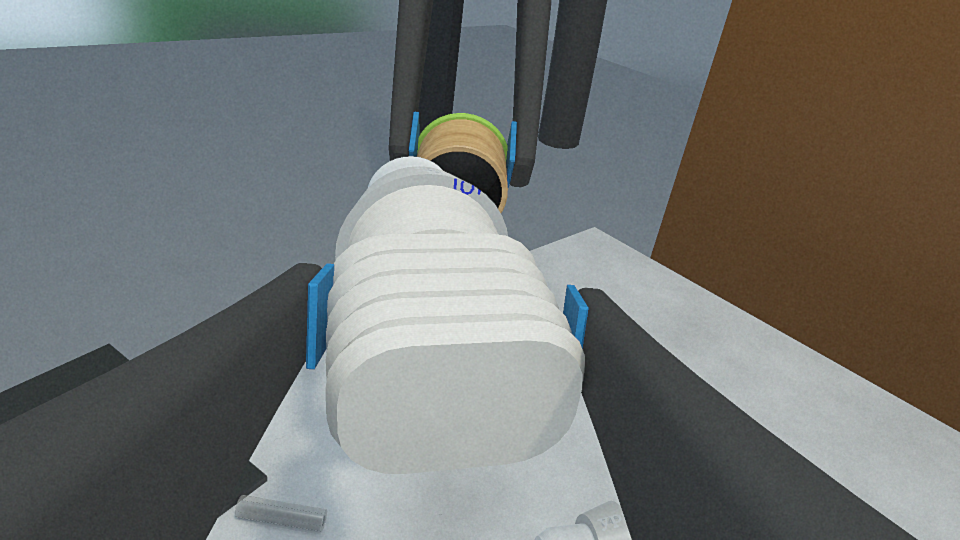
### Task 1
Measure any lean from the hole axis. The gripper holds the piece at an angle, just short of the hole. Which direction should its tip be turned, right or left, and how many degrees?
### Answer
Right, 12 degrees

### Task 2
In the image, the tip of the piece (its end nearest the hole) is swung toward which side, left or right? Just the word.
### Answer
left

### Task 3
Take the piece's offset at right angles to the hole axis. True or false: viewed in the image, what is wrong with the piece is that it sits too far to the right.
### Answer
False

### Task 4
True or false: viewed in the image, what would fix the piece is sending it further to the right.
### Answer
True

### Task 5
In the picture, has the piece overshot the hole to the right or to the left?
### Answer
It has overshot to the left.
